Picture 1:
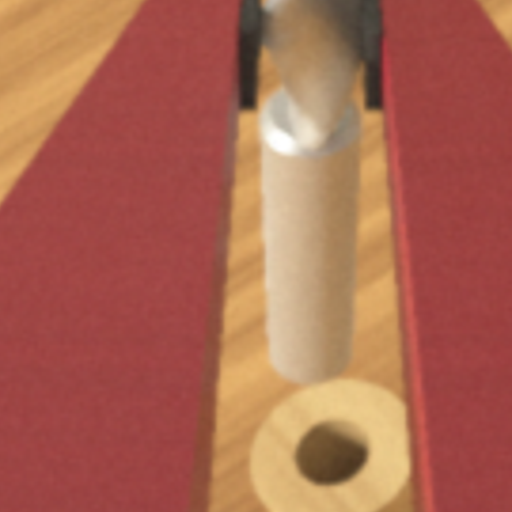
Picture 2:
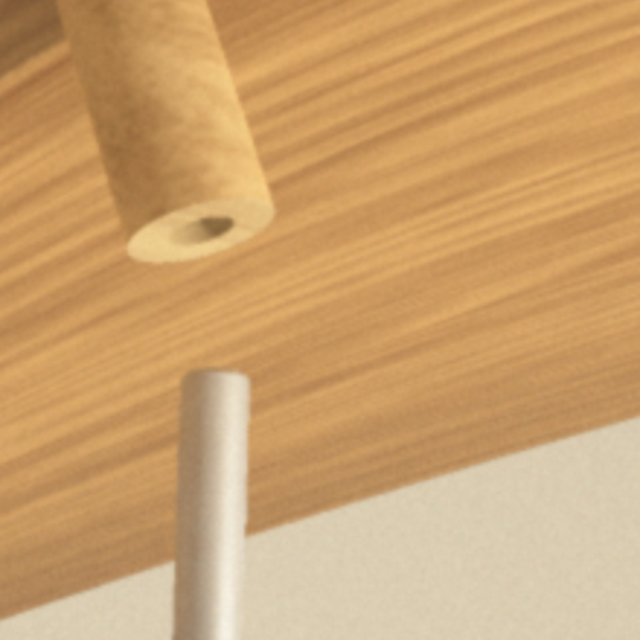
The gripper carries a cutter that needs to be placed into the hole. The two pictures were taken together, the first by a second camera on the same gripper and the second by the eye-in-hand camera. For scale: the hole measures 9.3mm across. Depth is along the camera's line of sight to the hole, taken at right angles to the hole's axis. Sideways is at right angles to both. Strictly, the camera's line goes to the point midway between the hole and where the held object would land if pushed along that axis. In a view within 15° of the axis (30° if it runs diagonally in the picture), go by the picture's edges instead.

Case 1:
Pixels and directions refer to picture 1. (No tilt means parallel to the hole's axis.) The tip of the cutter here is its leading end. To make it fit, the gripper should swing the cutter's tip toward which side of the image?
Right
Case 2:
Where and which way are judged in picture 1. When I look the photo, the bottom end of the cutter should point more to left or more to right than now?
right
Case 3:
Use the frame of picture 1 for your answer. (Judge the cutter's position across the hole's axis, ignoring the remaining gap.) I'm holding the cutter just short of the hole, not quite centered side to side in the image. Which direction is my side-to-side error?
Rightward.
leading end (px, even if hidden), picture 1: [310, 354]
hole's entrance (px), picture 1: [332, 452]
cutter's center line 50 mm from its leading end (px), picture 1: [310, 46]
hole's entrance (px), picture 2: [201, 231]
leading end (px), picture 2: [215, 373]
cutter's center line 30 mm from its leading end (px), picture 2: [208, 598]
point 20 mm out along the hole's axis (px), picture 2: [241, 368]
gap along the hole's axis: 19.2 mm
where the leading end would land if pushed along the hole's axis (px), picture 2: [177, 243]
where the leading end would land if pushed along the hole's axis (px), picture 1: [359, 431]
